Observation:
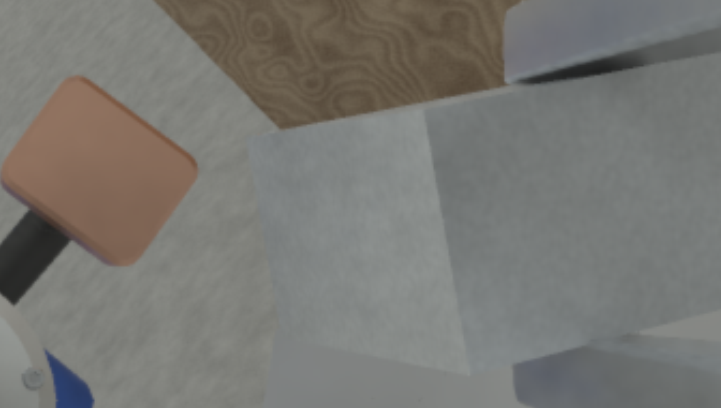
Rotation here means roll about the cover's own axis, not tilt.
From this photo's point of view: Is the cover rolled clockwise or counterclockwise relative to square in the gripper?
counterclockwise
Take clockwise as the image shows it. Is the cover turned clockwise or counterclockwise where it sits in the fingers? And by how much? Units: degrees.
counterclockwise, 10°
